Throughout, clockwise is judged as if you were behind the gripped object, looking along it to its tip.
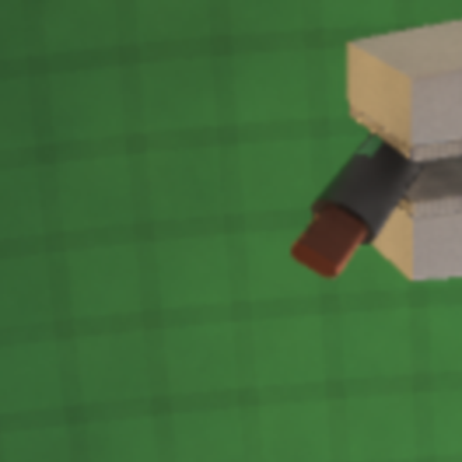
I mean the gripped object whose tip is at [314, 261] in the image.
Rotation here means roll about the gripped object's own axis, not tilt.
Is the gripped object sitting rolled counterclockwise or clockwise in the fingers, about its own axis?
Counterclockwise

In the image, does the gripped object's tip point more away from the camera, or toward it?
Toward
